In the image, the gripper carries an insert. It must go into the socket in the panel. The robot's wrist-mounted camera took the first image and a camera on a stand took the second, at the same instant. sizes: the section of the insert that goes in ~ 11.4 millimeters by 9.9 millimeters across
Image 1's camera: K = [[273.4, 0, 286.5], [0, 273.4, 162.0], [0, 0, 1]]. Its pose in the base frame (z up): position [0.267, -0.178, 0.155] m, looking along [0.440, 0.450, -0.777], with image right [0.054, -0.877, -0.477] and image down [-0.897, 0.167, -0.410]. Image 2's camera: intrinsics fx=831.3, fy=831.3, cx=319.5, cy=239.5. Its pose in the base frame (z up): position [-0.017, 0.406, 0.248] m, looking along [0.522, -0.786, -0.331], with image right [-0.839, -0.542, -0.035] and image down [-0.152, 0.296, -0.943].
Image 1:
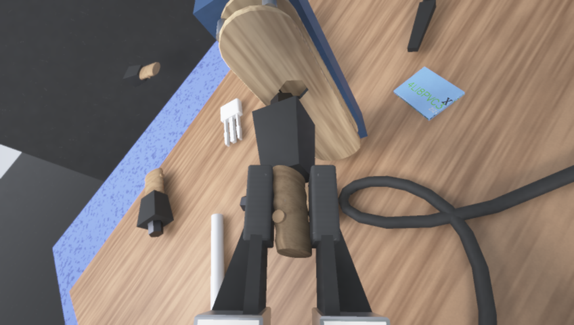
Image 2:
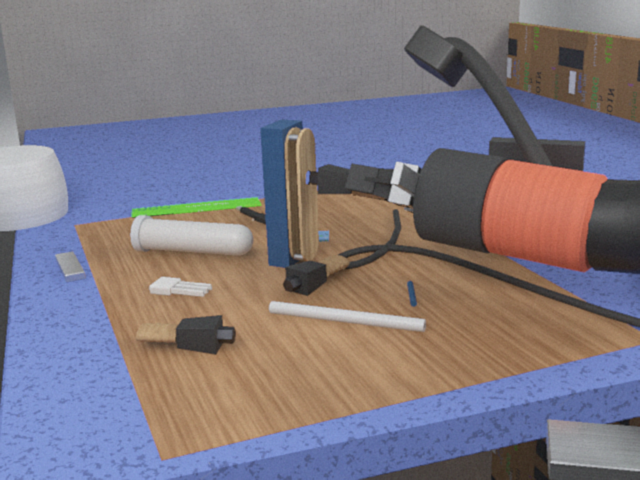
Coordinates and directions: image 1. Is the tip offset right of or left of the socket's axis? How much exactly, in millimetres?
4.7 mm left
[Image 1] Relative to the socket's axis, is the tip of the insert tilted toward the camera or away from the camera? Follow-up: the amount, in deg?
1° toward
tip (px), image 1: x=283, y=100
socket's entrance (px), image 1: x=293, y=90
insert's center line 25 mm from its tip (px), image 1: x=287, y=149
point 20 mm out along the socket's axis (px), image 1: x=297, y=126
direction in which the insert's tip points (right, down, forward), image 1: [-0.06, -0.88, 0.48]
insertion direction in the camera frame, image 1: [-0.07, -0.87, 0.50]
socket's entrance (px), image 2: x=308, y=177
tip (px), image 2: x=311, y=177
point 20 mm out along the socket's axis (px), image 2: x=331, y=179
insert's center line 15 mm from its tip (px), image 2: x=328, y=179
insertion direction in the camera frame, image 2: [-0.91, -0.11, 0.41]
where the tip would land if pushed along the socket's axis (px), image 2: x=306, y=177
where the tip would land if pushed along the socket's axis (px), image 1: x=282, y=92
